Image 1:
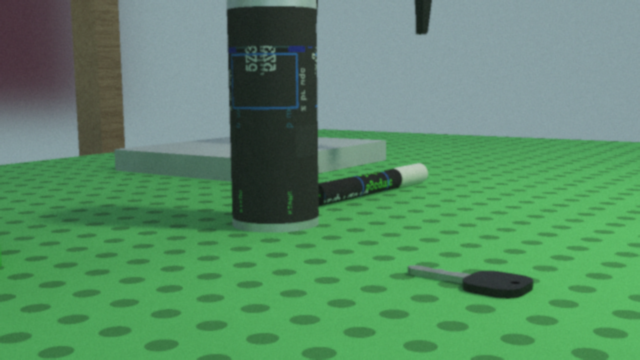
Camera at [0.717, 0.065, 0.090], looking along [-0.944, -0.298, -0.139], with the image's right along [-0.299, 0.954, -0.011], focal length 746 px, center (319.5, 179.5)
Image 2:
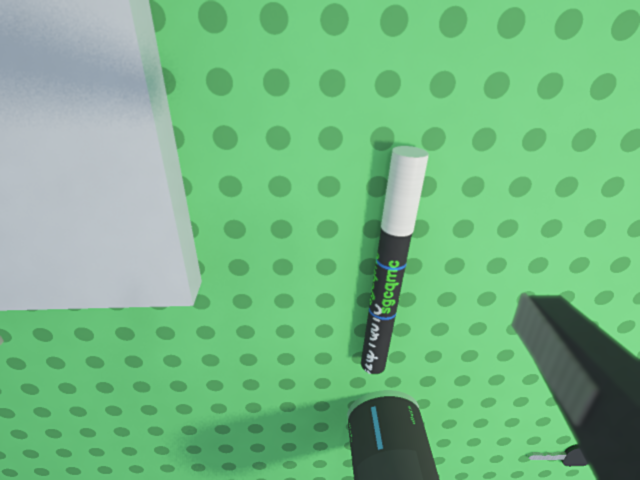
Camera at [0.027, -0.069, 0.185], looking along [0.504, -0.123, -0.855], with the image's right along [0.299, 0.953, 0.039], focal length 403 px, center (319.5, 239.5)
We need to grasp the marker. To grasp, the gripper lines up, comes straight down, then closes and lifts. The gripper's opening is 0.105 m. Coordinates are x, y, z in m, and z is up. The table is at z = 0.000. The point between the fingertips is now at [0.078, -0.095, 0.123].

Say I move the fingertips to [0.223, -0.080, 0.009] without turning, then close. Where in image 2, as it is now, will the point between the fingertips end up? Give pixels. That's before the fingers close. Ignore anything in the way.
[386, 353]

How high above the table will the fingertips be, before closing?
0.009 m

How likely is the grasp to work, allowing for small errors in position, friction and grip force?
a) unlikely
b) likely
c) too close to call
c

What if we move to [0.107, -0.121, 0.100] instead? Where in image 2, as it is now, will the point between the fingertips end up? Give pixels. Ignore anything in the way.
[221, 358]

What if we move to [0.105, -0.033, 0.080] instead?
[494, 234]

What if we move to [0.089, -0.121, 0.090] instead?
[202, 290]

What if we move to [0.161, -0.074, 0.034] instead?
[381, 303]

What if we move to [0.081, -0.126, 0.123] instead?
[133, 365]

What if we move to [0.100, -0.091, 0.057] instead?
[308, 237]

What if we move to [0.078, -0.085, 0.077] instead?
[306, 203]

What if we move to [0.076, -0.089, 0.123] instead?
[286, 305]
